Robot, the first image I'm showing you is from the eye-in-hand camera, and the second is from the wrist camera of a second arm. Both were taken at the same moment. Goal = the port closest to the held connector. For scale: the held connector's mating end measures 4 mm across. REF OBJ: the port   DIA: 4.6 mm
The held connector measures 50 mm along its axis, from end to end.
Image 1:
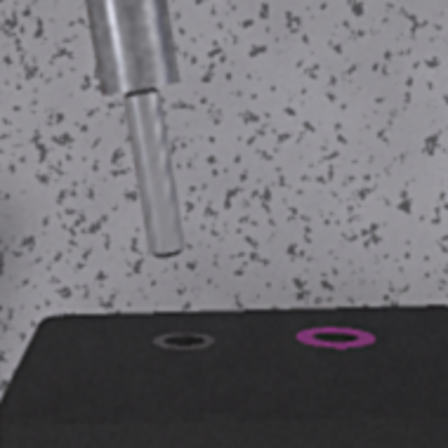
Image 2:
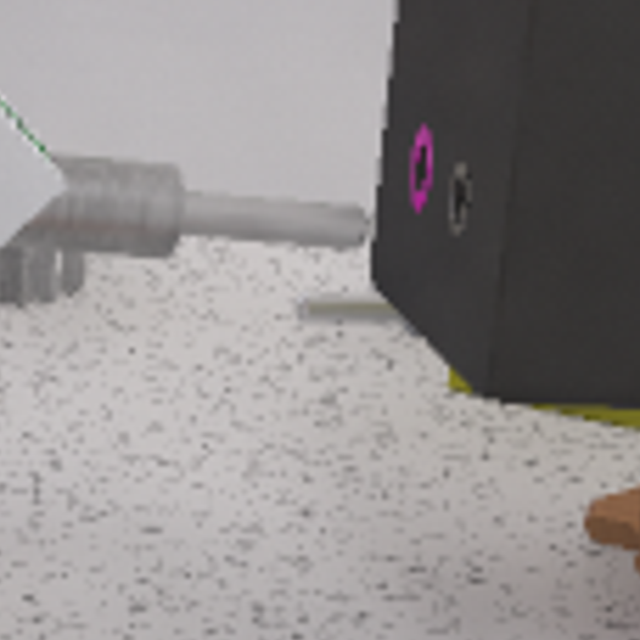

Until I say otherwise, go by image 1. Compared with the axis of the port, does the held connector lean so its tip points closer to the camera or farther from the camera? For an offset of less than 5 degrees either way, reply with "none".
none
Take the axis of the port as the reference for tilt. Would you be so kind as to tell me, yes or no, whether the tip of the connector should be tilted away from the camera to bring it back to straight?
No
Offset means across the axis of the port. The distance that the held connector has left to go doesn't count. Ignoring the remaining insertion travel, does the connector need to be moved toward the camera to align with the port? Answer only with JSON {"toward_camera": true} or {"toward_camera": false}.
{"toward_camera": true}
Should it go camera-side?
Yes.
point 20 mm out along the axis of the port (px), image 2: (239, 186)
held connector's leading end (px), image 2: (362, 228)
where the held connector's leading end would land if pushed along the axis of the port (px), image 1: (170, 334)
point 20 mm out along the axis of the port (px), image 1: (178, 150)
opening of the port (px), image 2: (459, 198)
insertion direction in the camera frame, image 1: [0.04, 1.00, 0.07]
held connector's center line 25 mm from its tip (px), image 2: (93, 205)
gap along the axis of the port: 8.8 mm
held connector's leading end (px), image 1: (168, 254)
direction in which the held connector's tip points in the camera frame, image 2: [0.97, 0.07, 0.22]
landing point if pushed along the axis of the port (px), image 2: (458, 234)
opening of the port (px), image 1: (184, 341)
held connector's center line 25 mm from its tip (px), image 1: (129, 22)
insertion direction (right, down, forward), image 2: [1.00, 0.05, 0.08]
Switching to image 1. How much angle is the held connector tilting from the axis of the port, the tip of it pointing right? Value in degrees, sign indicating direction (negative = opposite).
+7.5
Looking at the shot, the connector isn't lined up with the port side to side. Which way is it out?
Left
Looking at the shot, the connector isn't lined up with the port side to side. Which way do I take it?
Right
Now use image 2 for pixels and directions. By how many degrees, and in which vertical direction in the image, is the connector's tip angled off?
1.8° down
